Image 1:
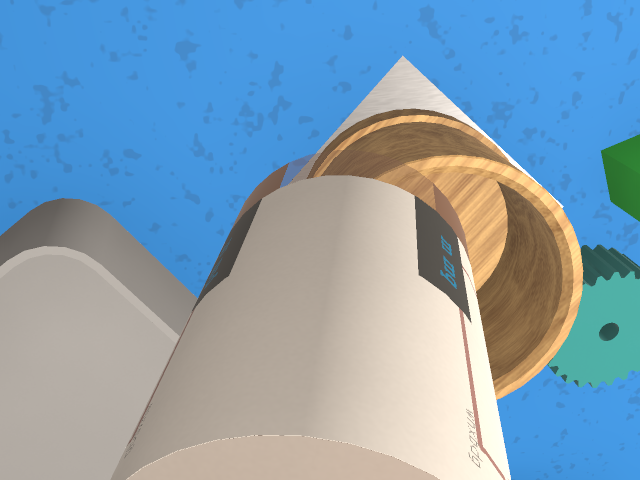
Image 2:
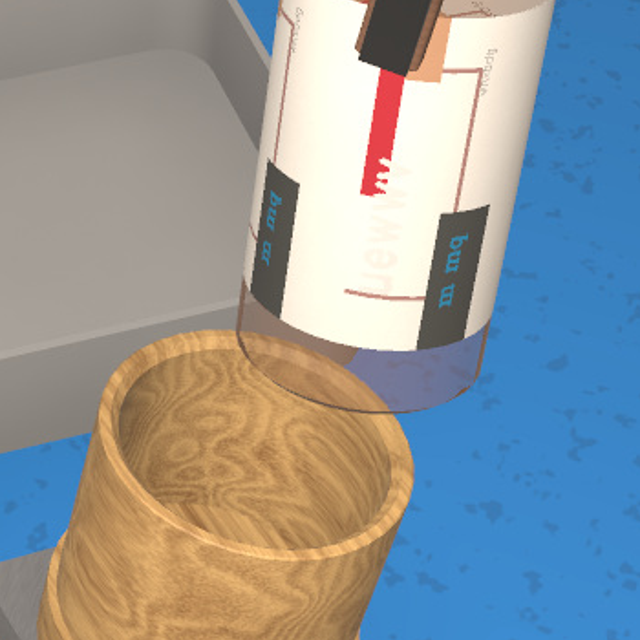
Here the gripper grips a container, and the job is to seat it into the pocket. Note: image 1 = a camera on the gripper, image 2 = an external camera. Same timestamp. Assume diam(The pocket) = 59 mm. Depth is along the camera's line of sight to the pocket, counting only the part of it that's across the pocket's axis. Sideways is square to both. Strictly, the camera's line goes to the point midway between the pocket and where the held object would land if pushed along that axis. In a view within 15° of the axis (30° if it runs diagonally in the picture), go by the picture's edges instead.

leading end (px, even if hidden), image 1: (347,258)
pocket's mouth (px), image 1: (446,291)
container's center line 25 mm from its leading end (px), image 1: (339,317)
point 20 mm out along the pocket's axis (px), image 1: (463,325)
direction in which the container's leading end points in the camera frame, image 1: [0.11, -0.44, 0.89]
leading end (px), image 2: (357,350)
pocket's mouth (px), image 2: (257,437)
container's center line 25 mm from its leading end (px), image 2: (373,249)
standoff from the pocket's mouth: 11 mm
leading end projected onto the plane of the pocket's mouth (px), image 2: (343,388)
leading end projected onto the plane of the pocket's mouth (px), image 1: (344,243)
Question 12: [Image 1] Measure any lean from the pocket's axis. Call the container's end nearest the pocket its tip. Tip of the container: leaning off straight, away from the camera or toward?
Toward
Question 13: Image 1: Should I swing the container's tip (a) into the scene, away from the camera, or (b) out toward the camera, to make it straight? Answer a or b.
a
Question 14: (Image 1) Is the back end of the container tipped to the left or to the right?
left
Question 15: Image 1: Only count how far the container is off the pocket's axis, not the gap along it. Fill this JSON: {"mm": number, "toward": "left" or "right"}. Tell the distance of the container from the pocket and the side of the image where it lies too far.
{"mm": 19, "toward": "left"}
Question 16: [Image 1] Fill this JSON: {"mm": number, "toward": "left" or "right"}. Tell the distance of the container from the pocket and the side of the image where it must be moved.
{"mm": 19, "toward": "right"}
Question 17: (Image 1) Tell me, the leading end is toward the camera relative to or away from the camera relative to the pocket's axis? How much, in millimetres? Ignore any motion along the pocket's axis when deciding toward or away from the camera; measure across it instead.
21 mm toward
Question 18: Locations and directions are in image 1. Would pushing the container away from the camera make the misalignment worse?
No
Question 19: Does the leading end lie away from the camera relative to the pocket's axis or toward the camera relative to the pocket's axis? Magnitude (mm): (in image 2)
24 mm away
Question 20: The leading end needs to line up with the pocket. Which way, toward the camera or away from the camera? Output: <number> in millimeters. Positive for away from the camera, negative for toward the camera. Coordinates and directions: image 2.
-24
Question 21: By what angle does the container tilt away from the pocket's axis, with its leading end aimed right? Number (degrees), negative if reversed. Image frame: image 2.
8.1
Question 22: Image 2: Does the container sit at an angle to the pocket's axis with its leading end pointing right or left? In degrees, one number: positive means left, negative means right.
-8.1
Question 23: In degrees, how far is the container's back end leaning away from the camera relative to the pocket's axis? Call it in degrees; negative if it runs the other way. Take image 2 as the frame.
7.8
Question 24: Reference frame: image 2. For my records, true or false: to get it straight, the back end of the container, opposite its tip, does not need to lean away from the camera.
True
